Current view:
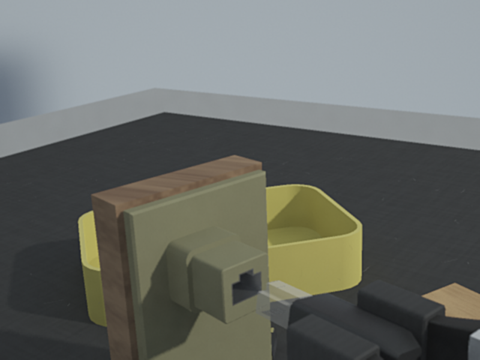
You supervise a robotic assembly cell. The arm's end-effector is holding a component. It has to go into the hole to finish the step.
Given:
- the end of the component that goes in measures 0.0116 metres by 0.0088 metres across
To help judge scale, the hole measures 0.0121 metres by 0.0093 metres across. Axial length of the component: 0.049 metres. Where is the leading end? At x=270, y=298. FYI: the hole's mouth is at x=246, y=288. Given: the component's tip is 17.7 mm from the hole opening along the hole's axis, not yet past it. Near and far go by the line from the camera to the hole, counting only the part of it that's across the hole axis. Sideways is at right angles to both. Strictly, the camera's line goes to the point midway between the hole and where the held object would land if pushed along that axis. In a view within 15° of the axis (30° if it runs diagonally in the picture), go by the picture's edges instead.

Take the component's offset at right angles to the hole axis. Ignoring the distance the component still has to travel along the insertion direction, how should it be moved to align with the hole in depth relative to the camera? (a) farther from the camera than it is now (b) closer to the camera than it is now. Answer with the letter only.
a

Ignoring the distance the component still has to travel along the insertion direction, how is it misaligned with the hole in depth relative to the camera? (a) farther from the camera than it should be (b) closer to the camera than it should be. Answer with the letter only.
b

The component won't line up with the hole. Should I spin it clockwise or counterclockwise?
Spin it 11° counterclockwise.

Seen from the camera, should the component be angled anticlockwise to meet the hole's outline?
Yes

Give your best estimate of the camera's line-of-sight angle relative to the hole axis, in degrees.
47

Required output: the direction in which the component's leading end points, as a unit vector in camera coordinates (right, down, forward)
[-0.65, -0.21, 0.73]

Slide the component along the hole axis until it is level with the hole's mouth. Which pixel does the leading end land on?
x=232, y=280

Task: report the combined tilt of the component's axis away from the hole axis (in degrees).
0
